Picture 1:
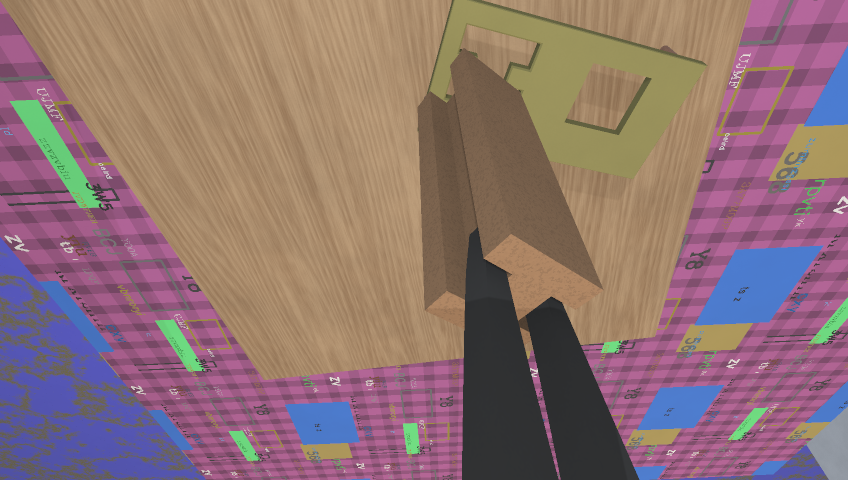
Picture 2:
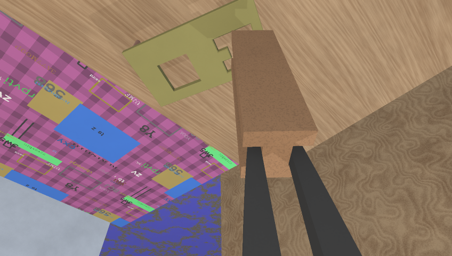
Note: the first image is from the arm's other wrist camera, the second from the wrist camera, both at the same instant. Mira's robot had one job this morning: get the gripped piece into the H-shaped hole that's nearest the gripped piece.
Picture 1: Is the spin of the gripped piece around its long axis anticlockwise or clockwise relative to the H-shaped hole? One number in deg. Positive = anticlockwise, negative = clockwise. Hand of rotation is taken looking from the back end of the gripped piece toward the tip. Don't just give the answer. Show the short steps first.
Across its tip, its midline runs from (445,126) to (493,70)
Matched to the H-shaped hole, that would run from (457,131) to (480,64)
So it's rolled about 22° clockwise
So: -22
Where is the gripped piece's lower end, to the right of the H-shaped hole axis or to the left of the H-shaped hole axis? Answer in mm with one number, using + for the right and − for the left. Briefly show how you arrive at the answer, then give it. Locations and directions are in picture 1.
Tip at (468,99), H-shaped hole at (491,72)
Gap along the axis ≈ 23.5 mm
Pushed straight in, it lands at (463,78)
Its miss has a component of 28.4 px to the left
Scale that way ≈ 2.08 px/mm
Offset = 28.4 / 2.08 = 13.7 mm
So: -13.7
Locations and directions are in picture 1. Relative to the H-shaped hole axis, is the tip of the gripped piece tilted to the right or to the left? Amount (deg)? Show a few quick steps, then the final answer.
Tip at (468,99)
50 mm back along its center line: (481,157)
If it were straight, that would be at (481,157)
The difference has a component of 0.0 px to the right
At about 2.69 px/mm, that's 0.0 / 2.69 = 0.0 mm
Its back end leans asin(0.0 / 50) = 0° that way
So: 0 deg
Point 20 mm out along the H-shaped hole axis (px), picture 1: (497,89)
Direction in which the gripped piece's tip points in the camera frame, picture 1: [-0.03, -0.66, 0.75]
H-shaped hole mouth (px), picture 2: (238,50)
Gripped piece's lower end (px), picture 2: (250,50)
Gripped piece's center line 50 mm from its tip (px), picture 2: (258,80)
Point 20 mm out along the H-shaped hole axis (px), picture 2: (239,59)
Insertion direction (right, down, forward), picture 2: [-0.03, -0.66, 0.75]
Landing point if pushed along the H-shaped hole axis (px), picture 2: (248,39)
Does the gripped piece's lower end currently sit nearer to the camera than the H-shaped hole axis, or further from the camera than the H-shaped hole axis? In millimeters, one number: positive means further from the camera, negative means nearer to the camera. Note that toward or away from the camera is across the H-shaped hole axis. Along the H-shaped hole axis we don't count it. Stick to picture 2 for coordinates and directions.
-8.2
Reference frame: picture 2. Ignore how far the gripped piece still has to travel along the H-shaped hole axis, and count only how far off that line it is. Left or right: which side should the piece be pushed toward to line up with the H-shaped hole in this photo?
left
